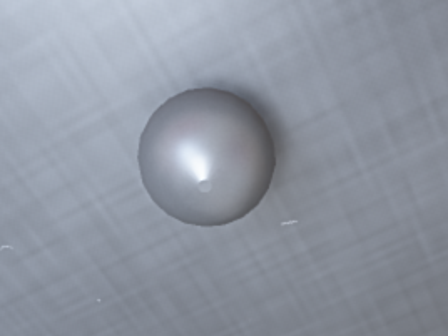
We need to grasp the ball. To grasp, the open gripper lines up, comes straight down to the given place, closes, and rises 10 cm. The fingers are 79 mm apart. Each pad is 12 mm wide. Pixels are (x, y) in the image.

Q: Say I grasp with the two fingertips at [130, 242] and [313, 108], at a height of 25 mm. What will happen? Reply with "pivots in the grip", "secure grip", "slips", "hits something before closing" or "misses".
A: secure grip
